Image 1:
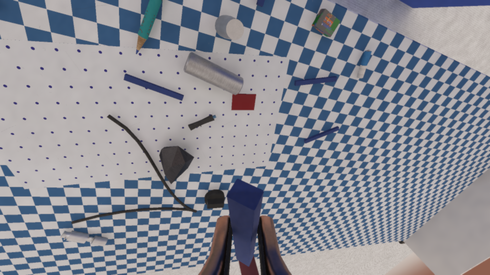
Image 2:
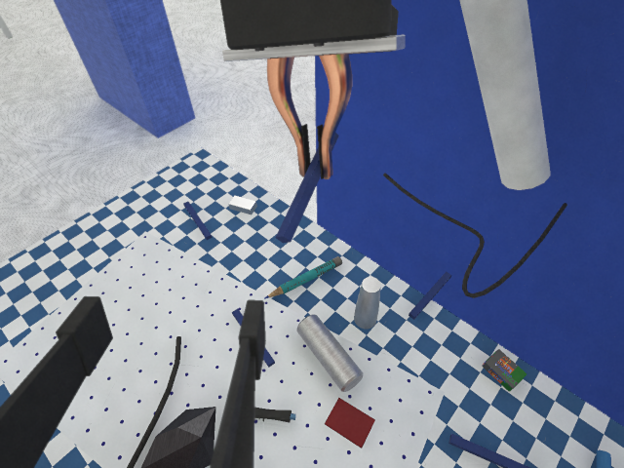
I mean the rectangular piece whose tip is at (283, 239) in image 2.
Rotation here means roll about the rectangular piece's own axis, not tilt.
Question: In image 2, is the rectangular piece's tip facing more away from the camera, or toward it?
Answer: Toward
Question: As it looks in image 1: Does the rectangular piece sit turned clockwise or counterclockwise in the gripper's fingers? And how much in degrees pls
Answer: Clockwise, 27°
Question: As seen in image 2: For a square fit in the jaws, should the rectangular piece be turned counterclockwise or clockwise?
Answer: Clockwise
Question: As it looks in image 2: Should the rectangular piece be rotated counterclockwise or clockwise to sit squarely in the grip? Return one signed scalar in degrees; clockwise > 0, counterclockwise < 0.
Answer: +27
